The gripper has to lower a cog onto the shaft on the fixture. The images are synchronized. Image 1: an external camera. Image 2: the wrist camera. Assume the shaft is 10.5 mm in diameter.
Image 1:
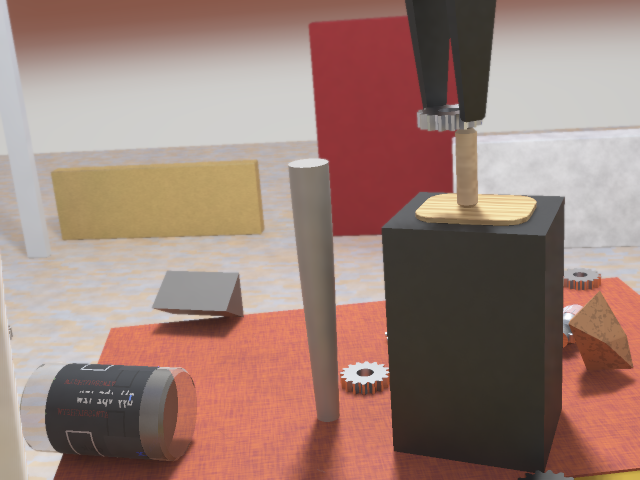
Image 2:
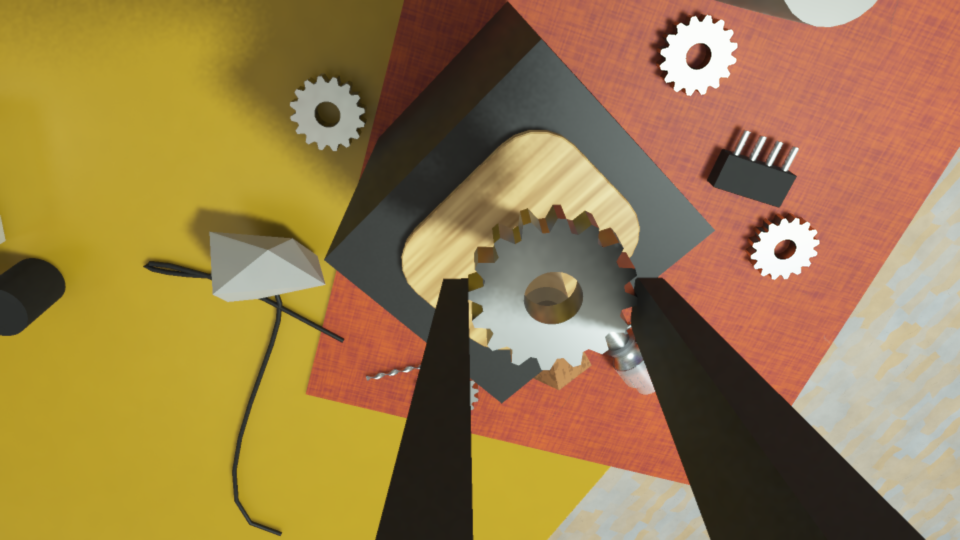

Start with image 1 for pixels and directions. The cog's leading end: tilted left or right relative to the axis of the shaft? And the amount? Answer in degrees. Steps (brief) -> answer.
Leading end at (449, 124)
10 mm back along its center line: (449, 104)
If it were straight, that would be at (449, 104)
The difference has a component of 0.2 px left
At about 2.11 px/mm, that's 0.2 / 2.11 = 0.1 mm
Its tail end leans asin(0.1 / 10) = 1° that way, so its leading end points right
Answer: 1 deg right

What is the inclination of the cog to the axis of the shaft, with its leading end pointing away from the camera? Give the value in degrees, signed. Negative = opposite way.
0

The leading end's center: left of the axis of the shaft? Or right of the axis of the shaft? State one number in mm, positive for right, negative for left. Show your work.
Leading end at (449, 124), shaft at (465, 127)
Gap along the axis ≈ 2.7 mm
Pushed straight on, it lands at (450, 130)
Its miss has a component of 15.8 px left
Scale that way ≈ 2.09 px/mm
Offset = 15.8 / 2.09 = 7.6 mm
Answer: -7.6

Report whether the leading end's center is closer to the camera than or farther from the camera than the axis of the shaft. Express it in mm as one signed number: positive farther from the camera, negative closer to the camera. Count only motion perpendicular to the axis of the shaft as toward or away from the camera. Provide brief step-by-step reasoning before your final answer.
Image 1: leading end at (449, 124), shaft at (465, 127)
Image 2: leading end at (548, 280), shaft at (546, 314)
Let g be the gap along the axis, d the offset away from image 1's camera, and s the offset to the right in image 1
s ≈ -7.6 mm
In image 1 it looks 1.8 mm out along the axis: 0.98 g + 0.19 d = 1.8
In image 2 it looks 1.9 mm across the axis (right is positive): 0.71 d - 0.7 s = 1.9
Solving: g = 2.8 mm, d = -4.8 mm
Answer: -4.8
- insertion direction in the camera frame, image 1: [0.07, 0.95, 0.30]
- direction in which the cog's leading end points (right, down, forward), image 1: [0.09, 0.95, 0.31]
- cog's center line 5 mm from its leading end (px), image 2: (551, 292)
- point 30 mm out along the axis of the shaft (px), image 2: (567, 408)
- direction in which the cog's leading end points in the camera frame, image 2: [-0.02, -0.43, 0.90]
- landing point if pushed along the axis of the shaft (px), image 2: (547, 274)

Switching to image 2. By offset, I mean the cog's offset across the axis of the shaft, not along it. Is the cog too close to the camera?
Yes.

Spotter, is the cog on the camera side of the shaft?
Yes

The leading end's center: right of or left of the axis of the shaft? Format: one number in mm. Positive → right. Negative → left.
+2.0

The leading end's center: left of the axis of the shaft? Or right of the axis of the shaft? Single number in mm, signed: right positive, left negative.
+2.0
